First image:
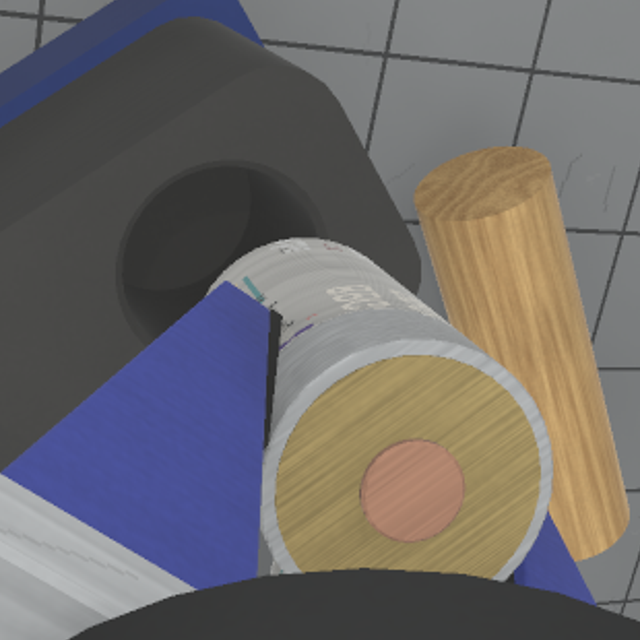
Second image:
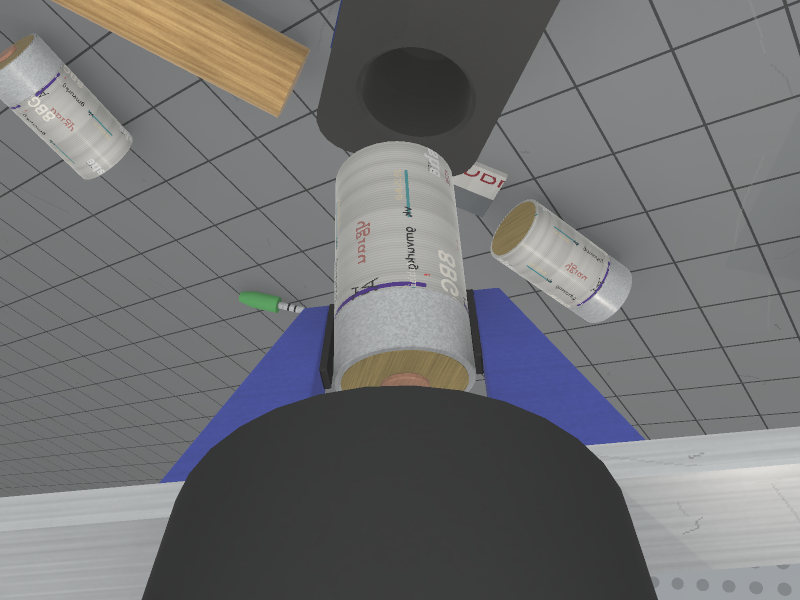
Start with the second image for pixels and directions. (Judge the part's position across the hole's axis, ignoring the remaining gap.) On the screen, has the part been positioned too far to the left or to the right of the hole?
It has been positioned too far to the left.
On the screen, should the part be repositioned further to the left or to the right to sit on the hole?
It should be repositioned further to the right.
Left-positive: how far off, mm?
0.9 mm
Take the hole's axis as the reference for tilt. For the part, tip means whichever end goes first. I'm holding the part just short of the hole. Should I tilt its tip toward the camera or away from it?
Toward the camera.
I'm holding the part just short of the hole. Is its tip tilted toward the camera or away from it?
Away from the camera.
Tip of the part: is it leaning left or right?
Left.
